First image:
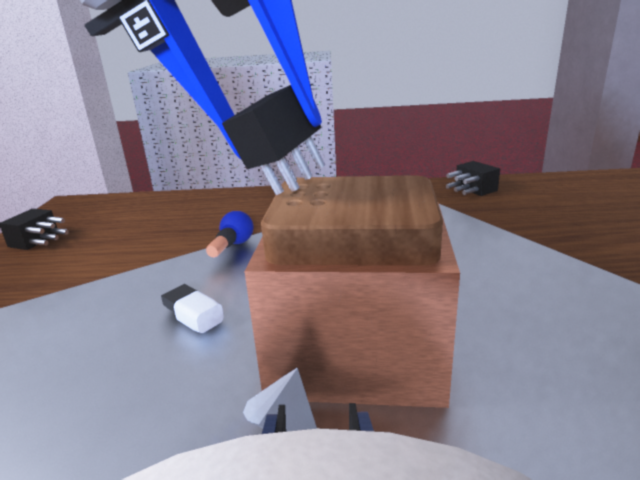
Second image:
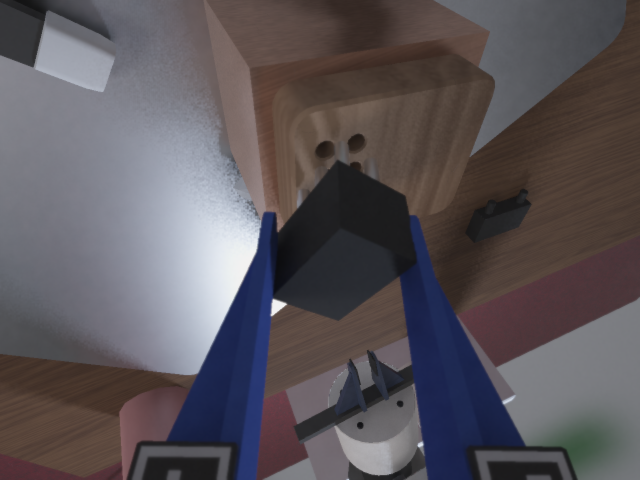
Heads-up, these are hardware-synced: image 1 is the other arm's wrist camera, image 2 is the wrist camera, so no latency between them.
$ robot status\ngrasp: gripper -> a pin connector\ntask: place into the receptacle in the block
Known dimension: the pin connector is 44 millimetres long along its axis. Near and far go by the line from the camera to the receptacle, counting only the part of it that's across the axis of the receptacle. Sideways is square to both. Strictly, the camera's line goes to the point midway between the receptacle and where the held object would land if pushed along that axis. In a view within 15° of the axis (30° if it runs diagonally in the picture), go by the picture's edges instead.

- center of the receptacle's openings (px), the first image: (309, 194)
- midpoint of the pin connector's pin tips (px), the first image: (300, 179)
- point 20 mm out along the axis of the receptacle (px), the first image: (306, 156)
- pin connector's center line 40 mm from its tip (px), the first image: (264, 109)
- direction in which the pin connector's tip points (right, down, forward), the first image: [0.44, 0.82, 0.36]
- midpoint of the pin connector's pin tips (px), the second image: (336, 178)
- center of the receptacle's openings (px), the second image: (339, 174)
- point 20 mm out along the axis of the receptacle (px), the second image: (363, 208)
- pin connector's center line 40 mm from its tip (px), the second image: (338, 269)
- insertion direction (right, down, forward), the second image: [-0.38, -0.70, 0.61]
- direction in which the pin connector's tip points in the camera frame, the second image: [0.01, -0.75, 0.66]
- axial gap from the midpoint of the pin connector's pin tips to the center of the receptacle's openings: 6.8 mm
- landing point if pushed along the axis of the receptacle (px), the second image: (328, 167)
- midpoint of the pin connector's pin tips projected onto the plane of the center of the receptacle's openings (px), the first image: (301, 191)
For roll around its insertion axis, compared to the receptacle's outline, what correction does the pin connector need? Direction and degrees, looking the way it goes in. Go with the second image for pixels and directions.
Counterclockwise 30.8°
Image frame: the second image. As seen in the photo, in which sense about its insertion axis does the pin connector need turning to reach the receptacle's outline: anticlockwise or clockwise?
anticlockwise
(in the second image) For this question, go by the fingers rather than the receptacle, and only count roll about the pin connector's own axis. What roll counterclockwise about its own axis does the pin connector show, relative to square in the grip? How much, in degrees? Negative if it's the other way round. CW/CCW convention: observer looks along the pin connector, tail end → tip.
-30.8
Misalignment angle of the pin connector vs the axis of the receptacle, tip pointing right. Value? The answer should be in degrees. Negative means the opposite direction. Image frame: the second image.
20.1
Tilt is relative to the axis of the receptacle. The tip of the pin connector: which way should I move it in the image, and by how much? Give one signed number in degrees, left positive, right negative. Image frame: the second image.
20.1°
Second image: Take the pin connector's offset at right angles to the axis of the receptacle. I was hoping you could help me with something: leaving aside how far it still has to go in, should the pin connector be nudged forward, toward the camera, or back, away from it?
back
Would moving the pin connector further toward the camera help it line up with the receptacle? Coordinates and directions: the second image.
No
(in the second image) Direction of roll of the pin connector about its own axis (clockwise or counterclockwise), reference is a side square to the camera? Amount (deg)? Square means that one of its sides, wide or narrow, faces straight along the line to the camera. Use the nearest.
clockwise, 35.5°
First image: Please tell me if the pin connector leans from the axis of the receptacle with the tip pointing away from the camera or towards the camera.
towards
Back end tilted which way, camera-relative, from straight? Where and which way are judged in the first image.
Away from the camera.
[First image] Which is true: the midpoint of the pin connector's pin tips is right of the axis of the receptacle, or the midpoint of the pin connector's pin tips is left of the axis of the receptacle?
left
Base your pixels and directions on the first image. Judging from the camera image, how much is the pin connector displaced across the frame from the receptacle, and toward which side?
3.9 mm toward the left
